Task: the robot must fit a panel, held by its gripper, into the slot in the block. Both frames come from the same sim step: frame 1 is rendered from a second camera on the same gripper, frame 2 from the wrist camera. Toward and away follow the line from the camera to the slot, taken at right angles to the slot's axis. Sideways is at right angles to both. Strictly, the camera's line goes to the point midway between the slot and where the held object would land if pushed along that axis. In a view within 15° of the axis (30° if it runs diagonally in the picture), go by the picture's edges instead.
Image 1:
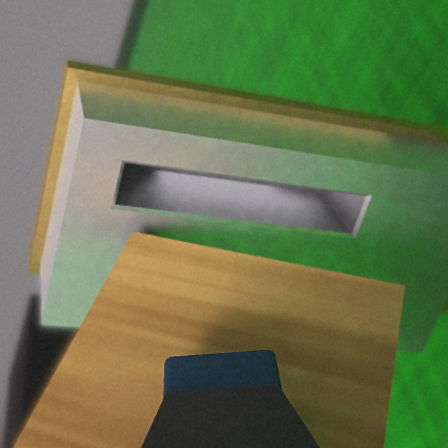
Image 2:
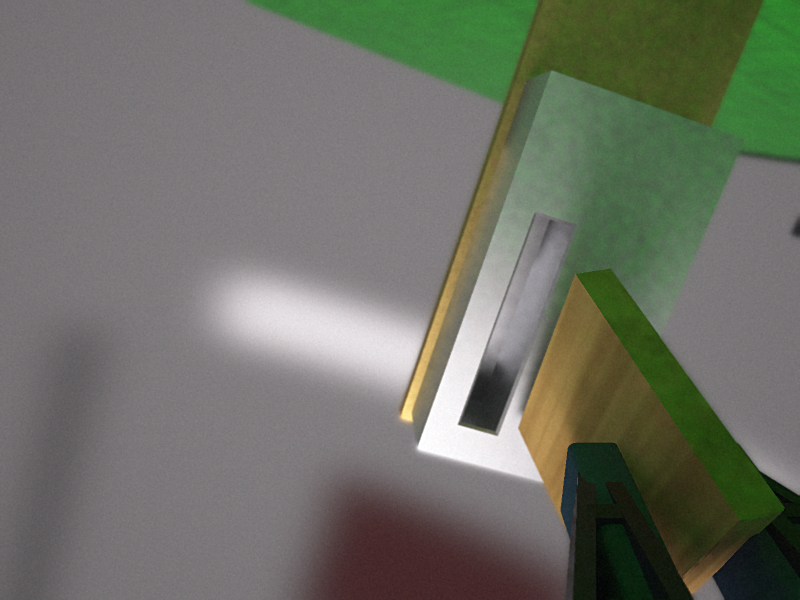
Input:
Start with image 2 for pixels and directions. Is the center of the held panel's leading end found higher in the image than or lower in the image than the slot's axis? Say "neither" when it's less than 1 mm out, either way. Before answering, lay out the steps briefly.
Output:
Leading end at x=557, y=357, slot at x=515, y=328
Gap along the axis ≈ 12.2 mm
Pushed straight in, it lands at x=538, y=336
Its miss has a component of 7.7 px down in the image
Scale that way ≈ 5.18 px/mm
Offset = 7.7 / 5.18 = 1.5 mm
=> lower

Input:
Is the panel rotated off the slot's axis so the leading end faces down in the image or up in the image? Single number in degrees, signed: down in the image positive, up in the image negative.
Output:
-32

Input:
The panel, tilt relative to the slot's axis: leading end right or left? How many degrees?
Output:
left, 13°

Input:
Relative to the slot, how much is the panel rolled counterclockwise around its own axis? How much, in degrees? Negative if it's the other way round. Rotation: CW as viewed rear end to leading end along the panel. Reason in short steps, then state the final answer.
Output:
Across its leading end, its midline runs from x=542, y=360 to x=573, y=354
Matched to the slot, that would run from x=544, y=356 to x=570, y=358
So it's rolled about 19° counterclockwise
=> 19
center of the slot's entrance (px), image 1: x=246, y=201
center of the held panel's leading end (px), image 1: x=260, y=269
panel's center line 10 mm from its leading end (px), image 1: x=241, y=324
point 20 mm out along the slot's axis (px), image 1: x=288, y=274
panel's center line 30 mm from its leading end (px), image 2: x=653, y=525
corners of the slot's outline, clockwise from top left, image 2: x=537, y=215, x=574, y=227, x=496, y=433, x=460, y=423
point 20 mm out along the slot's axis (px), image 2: x=545, y=365
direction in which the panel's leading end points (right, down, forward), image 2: [-0.27, -0.70, 0.66]
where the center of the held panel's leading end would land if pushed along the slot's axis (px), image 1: x=238, y=226
